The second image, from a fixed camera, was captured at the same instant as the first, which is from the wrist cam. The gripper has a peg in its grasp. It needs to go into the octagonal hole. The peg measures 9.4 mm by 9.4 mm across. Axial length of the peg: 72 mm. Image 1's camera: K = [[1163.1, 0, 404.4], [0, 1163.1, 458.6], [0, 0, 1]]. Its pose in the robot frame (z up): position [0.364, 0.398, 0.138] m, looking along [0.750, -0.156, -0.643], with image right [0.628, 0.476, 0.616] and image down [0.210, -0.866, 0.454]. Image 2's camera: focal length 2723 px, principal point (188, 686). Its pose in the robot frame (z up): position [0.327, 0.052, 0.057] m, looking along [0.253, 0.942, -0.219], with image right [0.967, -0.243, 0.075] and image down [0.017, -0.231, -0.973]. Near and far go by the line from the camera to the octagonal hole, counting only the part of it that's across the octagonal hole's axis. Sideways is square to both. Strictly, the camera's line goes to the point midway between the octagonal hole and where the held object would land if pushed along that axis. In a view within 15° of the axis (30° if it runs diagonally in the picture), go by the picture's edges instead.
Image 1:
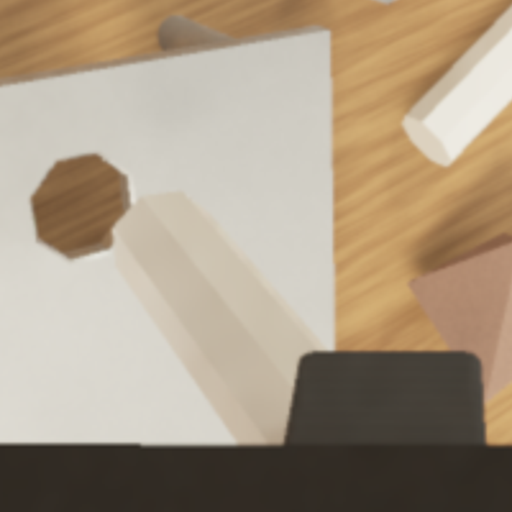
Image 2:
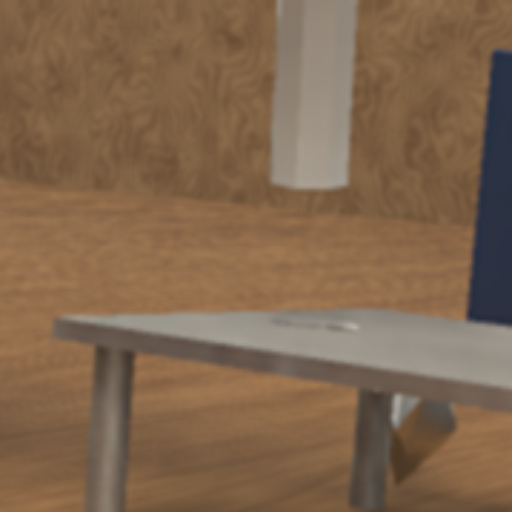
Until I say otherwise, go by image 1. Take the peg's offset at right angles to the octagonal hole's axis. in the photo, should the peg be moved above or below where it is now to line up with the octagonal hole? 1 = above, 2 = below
2
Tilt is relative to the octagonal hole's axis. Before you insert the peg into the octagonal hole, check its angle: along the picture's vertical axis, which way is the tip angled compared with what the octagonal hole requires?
Up
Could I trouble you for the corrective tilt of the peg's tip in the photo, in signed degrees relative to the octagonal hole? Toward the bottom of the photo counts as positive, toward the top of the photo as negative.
+10°
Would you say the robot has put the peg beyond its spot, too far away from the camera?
No
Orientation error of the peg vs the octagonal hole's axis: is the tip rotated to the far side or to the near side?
far side
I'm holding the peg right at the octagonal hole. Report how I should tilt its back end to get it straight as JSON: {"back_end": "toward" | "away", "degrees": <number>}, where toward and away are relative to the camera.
{"back_end": "away", "degrees": 3}
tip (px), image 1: (163, 240)
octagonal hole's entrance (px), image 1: (85, 208)
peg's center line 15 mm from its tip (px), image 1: (223, 317)
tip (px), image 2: (308, 180)
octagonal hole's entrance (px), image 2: (314, 324)
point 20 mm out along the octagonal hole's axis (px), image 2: (327, 165)
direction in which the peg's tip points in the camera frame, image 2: [-0.03, 0.92, 0.38]
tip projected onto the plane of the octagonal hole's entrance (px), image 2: (296, 322)
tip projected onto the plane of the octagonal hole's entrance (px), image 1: (80, 182)
